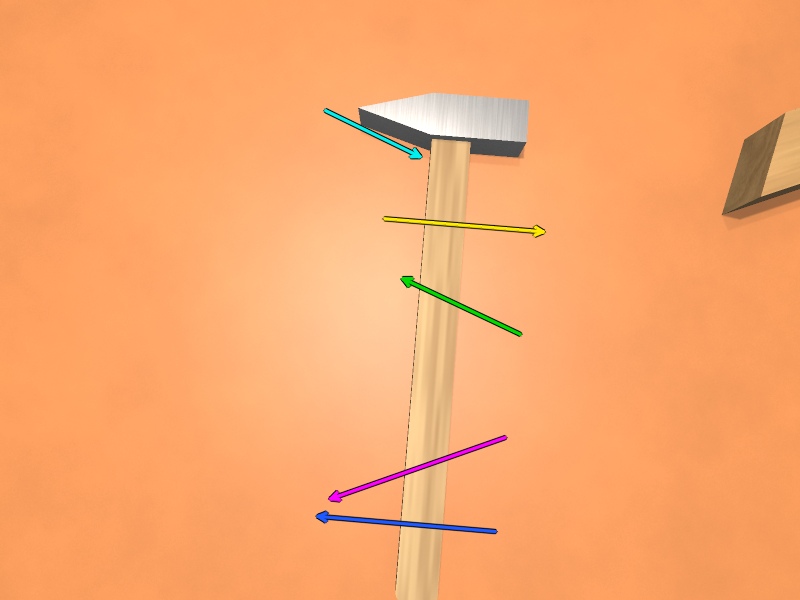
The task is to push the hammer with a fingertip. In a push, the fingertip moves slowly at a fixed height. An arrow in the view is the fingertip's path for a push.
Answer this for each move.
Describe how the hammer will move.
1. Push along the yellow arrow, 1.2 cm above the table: It slides, and turns counterclockwise by about 55° (seen from above).
